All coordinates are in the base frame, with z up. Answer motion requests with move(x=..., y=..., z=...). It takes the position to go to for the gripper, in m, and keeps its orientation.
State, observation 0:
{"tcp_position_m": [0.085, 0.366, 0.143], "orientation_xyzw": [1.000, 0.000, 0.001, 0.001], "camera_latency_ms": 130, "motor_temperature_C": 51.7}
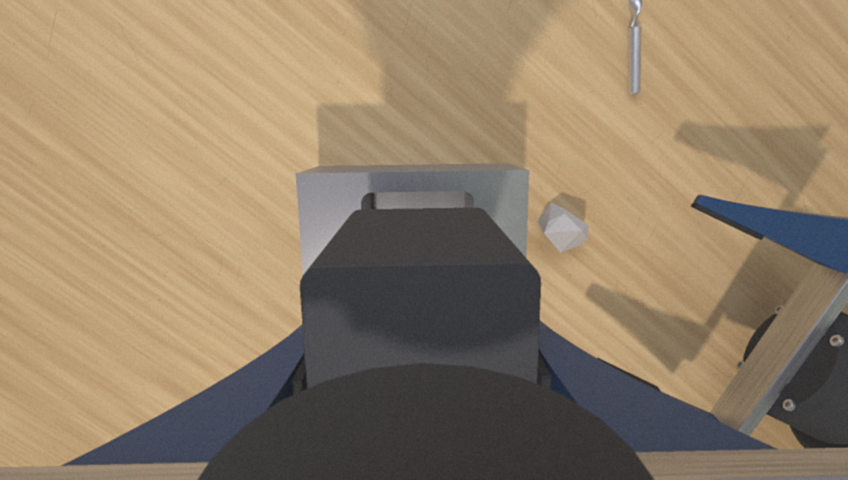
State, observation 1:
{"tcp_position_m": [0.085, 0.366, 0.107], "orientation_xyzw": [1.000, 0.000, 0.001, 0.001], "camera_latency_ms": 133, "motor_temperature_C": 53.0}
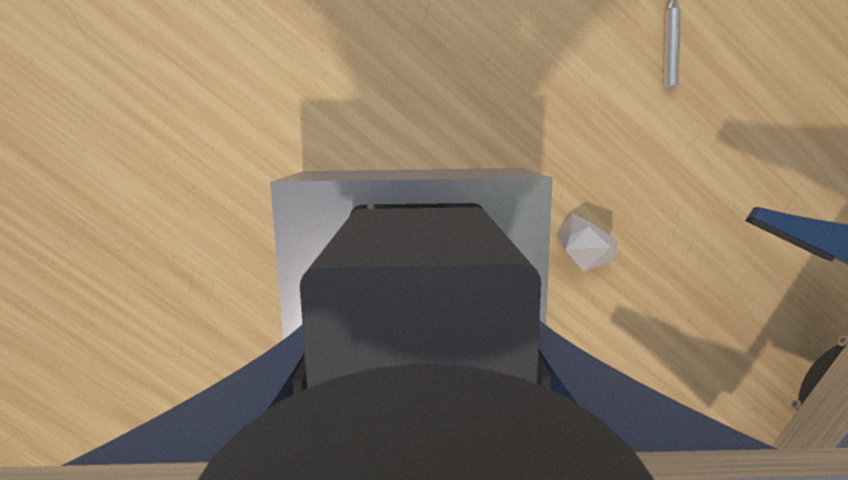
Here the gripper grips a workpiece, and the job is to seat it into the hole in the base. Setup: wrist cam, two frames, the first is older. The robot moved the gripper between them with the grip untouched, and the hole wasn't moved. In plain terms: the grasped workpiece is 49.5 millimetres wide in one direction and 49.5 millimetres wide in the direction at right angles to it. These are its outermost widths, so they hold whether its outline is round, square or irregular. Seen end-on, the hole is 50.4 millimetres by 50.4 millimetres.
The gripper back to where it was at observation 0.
move(x=0.085, y=0.366, z=0.143)

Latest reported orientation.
[1.000, 0.000, 0.001, 0.001]
